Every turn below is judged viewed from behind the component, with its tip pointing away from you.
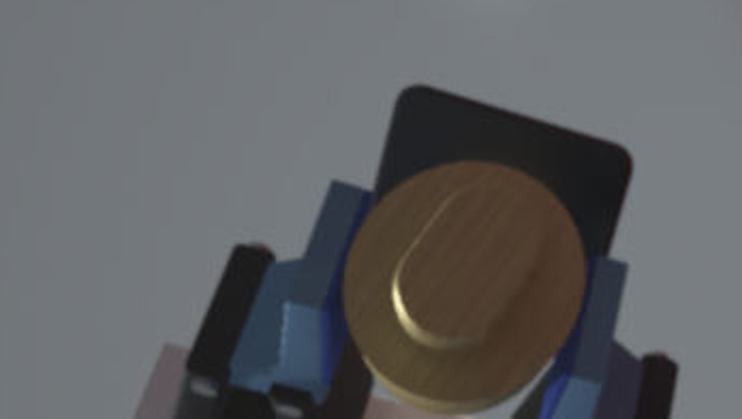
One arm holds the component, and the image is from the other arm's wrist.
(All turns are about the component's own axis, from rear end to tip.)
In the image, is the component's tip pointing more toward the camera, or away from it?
Toward

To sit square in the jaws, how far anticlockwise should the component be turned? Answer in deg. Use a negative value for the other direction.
-19.9

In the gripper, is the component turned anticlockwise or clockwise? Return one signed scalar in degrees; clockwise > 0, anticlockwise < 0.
-19.9
